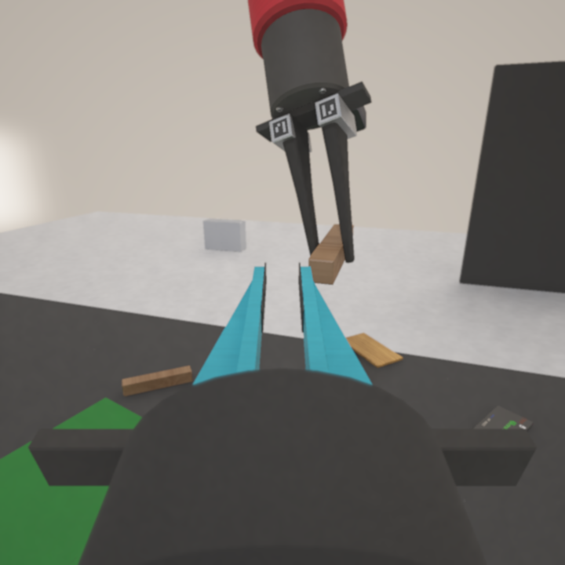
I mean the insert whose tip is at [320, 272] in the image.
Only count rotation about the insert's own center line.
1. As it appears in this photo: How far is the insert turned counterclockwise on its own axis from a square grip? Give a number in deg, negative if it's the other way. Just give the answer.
-18.4
